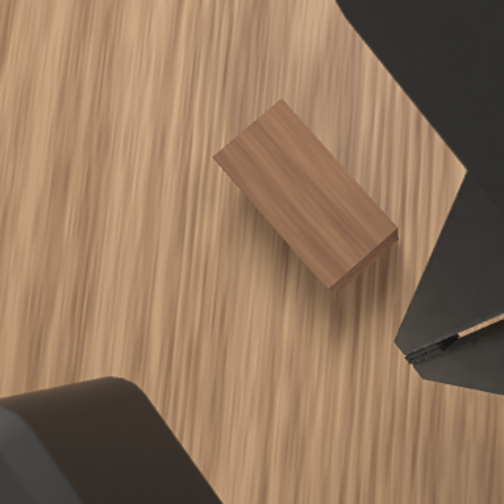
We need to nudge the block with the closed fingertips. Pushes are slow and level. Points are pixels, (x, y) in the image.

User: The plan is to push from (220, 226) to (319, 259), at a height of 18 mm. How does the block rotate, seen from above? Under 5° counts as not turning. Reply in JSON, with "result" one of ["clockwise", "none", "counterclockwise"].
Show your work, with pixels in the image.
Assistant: In the image, it goes mostly right.
The center of mass is at (313, 202).
The push's line passes below the center of mass.
Pushing right, below the center of mass, turns it counterclockwise.
Answer: {"result": "counterclockwise"}
